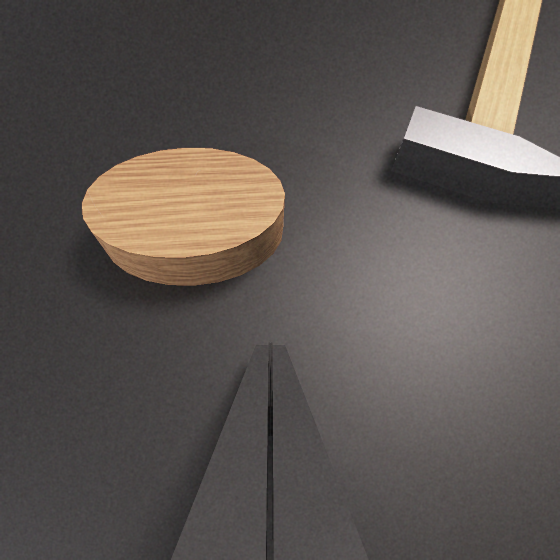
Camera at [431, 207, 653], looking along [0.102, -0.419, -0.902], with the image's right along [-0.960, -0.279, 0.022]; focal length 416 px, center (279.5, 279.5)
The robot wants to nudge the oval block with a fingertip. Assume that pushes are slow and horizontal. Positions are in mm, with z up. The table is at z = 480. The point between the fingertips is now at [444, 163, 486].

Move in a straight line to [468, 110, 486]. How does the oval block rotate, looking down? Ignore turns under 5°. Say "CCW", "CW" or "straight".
CCW
